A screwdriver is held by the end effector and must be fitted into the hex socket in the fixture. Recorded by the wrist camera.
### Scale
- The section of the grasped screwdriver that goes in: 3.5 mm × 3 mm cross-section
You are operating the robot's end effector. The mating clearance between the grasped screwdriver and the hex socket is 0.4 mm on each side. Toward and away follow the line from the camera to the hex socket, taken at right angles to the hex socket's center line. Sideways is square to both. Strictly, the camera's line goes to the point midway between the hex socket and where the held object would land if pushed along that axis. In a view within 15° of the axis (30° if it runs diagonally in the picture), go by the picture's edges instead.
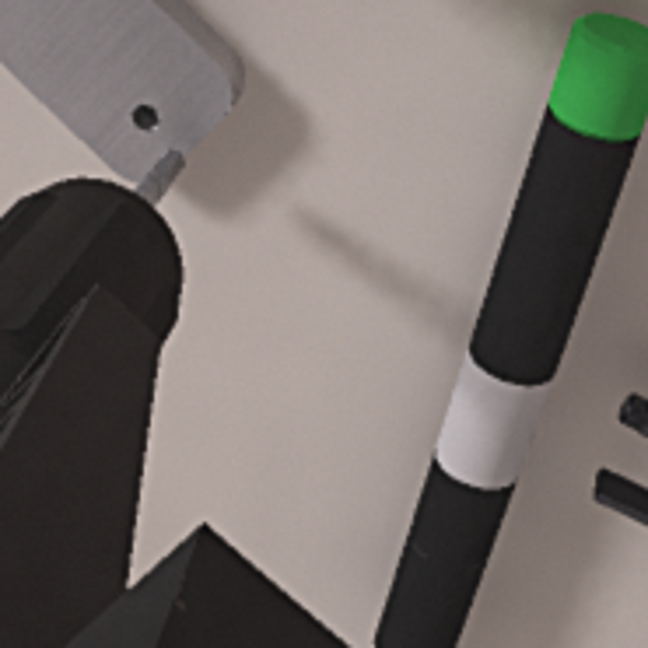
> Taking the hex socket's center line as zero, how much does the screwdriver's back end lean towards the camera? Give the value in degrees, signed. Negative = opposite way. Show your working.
If it were straight, the screwdriver would be seen about 31° from end-on
It's seen about 21° from end-on
Its back end leans 31 - 21 = 10° nearer to the camera, so its tip points further from the camera
Answer: 10
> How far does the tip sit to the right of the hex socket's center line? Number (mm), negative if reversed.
6.7
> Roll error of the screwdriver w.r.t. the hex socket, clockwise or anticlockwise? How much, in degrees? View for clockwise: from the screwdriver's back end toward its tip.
Can't tell exactly from this view: probably between 22° clockwise and 15° anticlockwise. I'd look again from closer, or from another side.
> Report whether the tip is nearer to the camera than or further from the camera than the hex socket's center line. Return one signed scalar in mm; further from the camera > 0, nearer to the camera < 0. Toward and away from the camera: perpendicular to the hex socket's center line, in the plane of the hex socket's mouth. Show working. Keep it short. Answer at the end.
Tip at (173, 160), hex socket at (145, 117)
Gap along the axis ≈ 3.6 mm
Pushed straight in, it lands at (181, 149)
Its miss has a component of 1.5 px further from the camera
Scale that way ≈ 6.27 px/mm
Offset = 1.5 / 6.27 = 0.2 mm
Answer: 0.2
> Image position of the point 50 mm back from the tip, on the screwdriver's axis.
(73, 293)
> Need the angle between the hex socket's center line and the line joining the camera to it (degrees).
30°
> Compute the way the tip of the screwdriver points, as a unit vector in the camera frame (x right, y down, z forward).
[0.00, -0.25, 0.97]
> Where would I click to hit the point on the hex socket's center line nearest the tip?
(136, 127)
